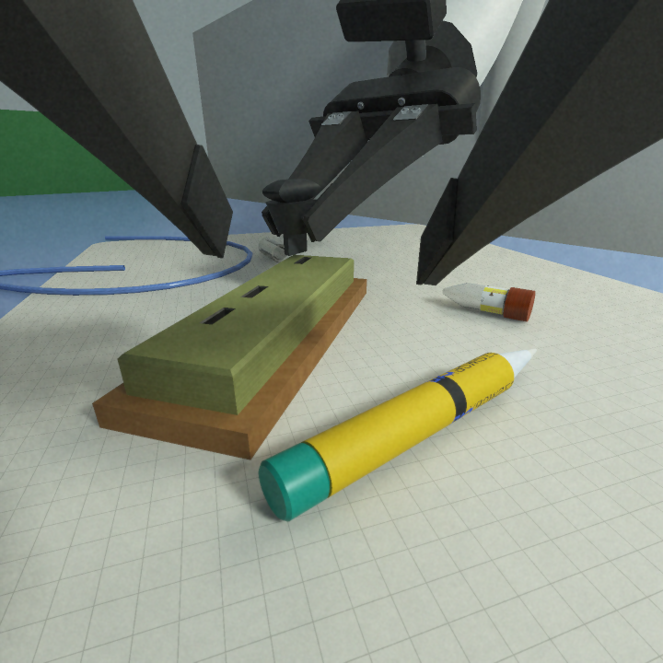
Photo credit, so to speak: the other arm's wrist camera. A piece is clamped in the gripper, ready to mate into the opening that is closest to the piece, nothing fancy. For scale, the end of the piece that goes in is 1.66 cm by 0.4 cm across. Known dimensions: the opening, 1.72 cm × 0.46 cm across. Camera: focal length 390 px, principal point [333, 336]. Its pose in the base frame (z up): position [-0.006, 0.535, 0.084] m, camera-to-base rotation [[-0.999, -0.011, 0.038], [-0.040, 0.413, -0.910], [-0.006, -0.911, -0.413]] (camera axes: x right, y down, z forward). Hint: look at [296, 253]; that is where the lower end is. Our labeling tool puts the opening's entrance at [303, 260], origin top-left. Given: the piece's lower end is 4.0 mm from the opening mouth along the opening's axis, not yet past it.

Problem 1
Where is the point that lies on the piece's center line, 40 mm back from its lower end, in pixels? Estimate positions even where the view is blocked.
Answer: [292, 185]
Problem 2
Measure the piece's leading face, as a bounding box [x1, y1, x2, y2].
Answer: [285, 250, 306, 255]
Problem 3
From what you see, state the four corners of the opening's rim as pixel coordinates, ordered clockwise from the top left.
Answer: [294, 263], [304, 257], [311, 257], [301, 263]
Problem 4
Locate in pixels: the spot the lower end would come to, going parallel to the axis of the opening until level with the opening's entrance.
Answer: [296, 259]
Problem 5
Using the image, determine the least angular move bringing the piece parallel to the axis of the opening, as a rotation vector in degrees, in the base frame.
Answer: [0, 0, 0]
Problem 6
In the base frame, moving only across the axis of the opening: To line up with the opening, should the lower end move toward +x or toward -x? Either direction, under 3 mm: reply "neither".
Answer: -x
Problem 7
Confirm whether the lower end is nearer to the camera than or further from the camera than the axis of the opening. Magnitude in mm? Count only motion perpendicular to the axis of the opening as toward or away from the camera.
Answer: Unclear from this view: probably between 2.0 mm nearer and 9.0 mm further. I'd look again from closer, or from another side.
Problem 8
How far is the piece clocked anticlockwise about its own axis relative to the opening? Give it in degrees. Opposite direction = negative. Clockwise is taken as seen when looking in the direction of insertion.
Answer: -23
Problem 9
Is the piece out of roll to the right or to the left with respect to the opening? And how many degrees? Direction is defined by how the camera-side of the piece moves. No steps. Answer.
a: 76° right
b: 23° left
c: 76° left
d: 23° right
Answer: b
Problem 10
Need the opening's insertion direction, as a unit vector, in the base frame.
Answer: [0.00, 0.00, -1.00]
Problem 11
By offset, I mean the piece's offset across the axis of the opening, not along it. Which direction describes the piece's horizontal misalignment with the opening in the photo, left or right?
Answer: Left
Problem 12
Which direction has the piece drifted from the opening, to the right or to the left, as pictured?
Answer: It has drifted to the left.
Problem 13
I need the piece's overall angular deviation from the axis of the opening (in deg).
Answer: 1°
